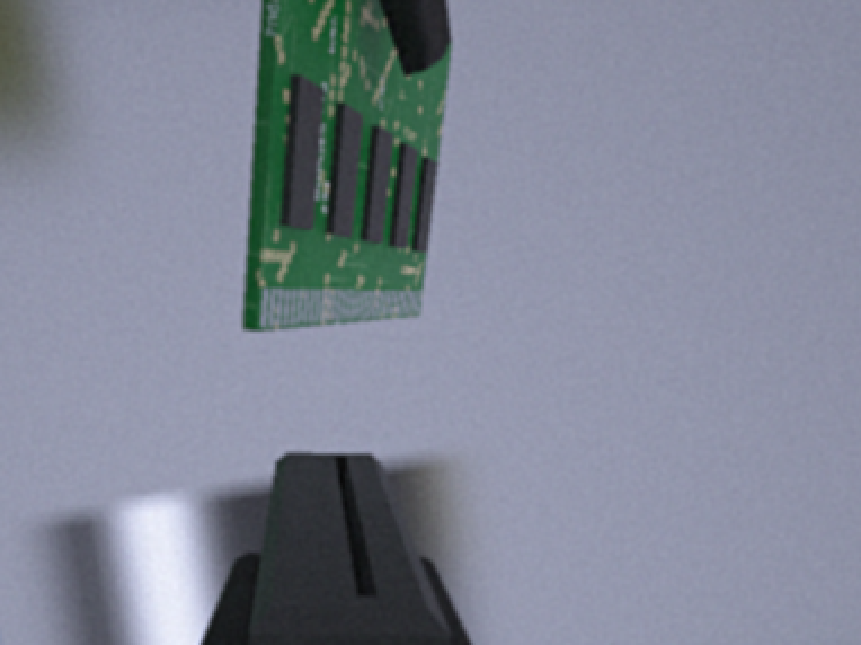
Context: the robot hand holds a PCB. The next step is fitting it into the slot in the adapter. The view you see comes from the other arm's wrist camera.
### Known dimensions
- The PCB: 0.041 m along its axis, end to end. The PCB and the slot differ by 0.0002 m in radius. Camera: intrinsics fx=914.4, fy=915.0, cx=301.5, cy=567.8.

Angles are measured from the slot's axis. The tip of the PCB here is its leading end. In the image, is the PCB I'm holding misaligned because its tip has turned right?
No
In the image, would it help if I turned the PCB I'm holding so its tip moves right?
Yes
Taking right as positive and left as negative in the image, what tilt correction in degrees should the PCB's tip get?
4°
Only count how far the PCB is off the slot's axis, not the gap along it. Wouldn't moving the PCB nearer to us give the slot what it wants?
Yes
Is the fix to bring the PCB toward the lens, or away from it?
Toward the lens, 5.9 mm.
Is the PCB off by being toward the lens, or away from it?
Away from the lens, 5.9 mm.
